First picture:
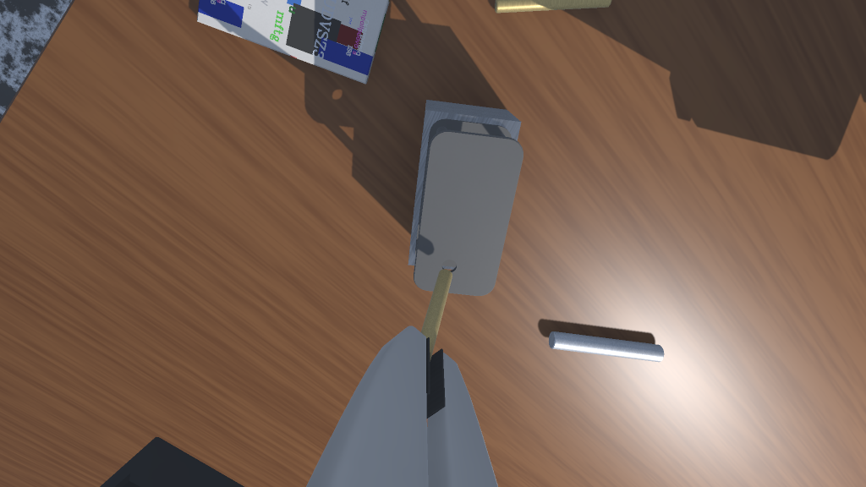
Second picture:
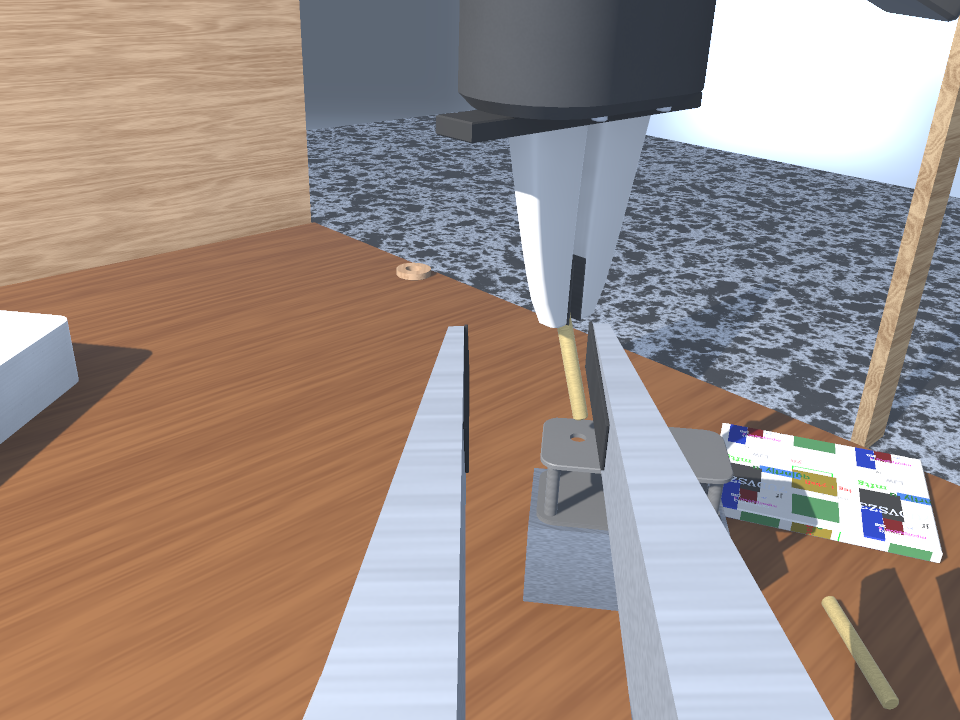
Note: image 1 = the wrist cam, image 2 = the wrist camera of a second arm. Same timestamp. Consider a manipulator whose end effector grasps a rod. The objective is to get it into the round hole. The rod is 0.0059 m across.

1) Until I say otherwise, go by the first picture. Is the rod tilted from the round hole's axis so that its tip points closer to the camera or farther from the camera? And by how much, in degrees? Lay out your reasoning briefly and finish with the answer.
Tip at (445, 273)
30 mm back along its center line: (430, 329)
If it were straight, that would be at (449, 316)
The difference has a component of 13.7 px farther from the camera
At about 2.29 px/mm, that's 13.7 / 2.29 = 6.0 mm
Its rear end leans asin(6.0 / 30) = 12° that way, so its tip points closer to the camera
=> 12° closer

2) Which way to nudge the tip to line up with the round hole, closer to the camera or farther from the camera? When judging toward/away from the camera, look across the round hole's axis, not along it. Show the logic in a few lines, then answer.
The first picture: tip at (445, 273), round hole at (449, 266)
The second picture: tip at (580, 418), round hole at (578, 437)
Let g be the gap along the axis, d the offset away from the first picture's camera, and s the offset to the right in the first picture
s ≈ -1.7 mm
In the first picture it looks 3.0 mm out along the axis: 0.49 g + 0.87 d + 0.01 s = 3.0
In the second picture it looks 7.5 mm out along the axis: 0.86 g - 0.12 d - 0.49 s = 7.5
Solving: g = 7.6 mm, d = -0.8 mm
=> farther

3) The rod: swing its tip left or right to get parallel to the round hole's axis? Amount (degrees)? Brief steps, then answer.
Tip at (445, 273)
30 mm back along its center line: (430, 329)
If it were straight, that would be at (449, 316)
The difference has a component of 19.9 px left
At about 2.8 px/mm, that's 19.9 / 2.8 = 7.1 mm
Its rear end leans asin(7.1 / 30) = 14° that way, so its tip points right
=> 14° left
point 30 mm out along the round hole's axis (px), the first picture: (452, 305)
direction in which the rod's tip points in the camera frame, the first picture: [0.22, -0.60, 0.76]
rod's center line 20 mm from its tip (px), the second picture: (572, 369)
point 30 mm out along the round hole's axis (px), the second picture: (584, 368)
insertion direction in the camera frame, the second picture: [-0.03, 0.90, 0.43]
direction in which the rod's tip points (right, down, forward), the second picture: [0.19, 0.96, 0.22]
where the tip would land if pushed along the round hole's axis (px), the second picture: (579, 435)
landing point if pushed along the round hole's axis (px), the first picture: (445, 264)
